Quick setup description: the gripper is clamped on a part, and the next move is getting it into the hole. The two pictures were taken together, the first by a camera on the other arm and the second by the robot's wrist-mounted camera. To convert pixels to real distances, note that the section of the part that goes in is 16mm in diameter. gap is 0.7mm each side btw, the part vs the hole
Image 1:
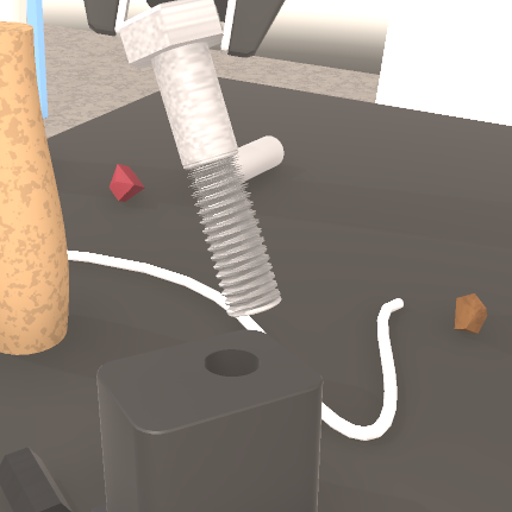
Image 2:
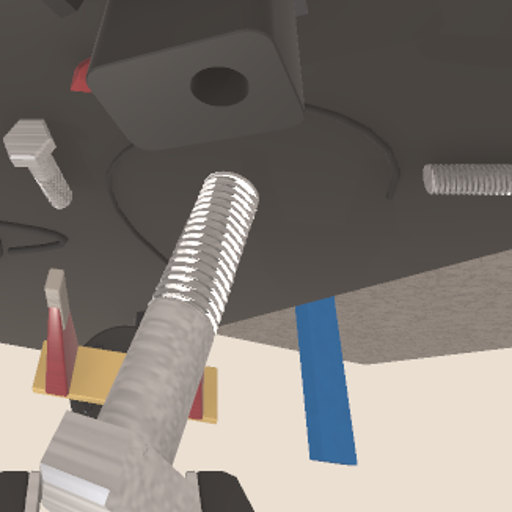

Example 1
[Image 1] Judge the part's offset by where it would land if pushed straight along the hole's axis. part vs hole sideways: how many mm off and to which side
7 mm, right
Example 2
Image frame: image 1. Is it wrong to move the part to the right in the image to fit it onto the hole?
Yes
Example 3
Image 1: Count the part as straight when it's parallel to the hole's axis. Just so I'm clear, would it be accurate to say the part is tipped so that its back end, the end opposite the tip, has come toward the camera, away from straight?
No
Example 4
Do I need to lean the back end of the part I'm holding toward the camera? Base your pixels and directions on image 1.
Yes.
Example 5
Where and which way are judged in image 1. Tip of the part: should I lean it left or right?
Left.
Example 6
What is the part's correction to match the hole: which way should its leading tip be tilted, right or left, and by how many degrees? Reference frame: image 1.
Left, 16 degrees
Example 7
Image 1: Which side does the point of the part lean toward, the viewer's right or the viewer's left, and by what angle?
The viewer's right, 16°
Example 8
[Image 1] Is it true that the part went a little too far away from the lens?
No
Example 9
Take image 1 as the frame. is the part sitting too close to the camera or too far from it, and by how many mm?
too close to the camera, 15 mm
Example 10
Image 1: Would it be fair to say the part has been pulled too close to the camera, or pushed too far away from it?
pulled
